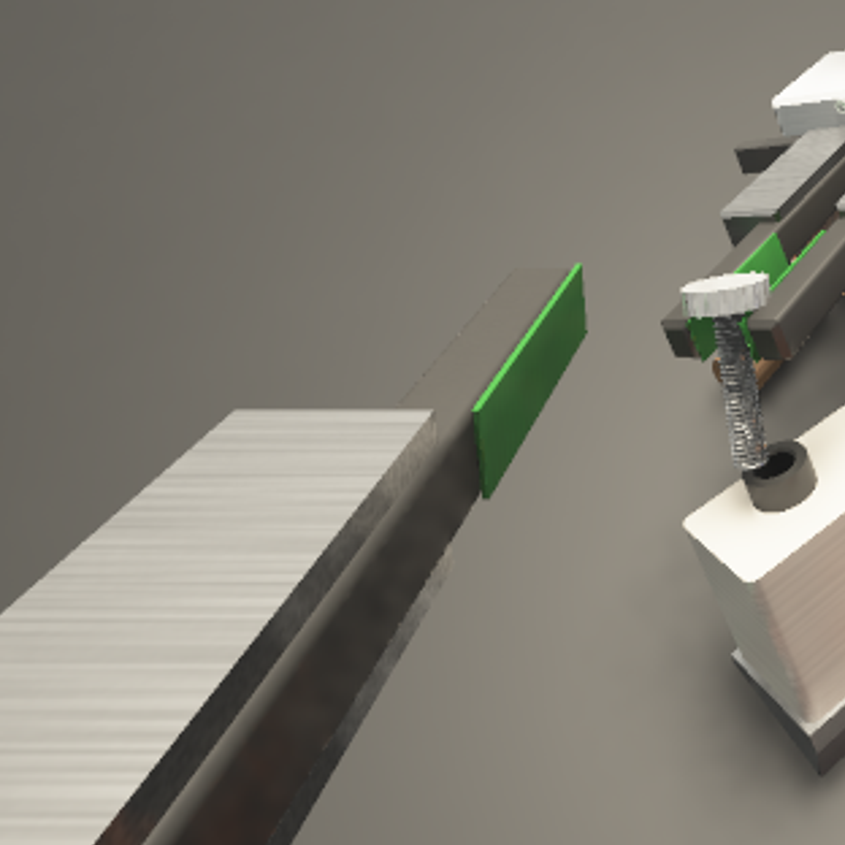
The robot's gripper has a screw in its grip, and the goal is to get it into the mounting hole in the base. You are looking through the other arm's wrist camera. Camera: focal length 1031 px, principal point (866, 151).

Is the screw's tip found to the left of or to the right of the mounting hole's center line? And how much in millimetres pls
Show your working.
Tip at (750, 463), mounting hole at (774, 463)
Gap along the axis ≈ 2.8 mm
Pushed straight in, it lands at (755, 473)
Its miss has a component of 21.8 px to the left
Scale that way ≈ 4.64 px/mm
Offset = 21.8 / 4.64 = 4.7 mm
So: left, 4.7 mm

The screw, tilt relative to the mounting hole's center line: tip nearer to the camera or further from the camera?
nearer

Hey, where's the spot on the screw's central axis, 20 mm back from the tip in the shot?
(738, 374)

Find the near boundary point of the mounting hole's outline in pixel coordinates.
(778, 473)

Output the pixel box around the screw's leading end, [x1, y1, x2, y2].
[733, 456, 768, 470]

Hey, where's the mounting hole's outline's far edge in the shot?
(770, 452)
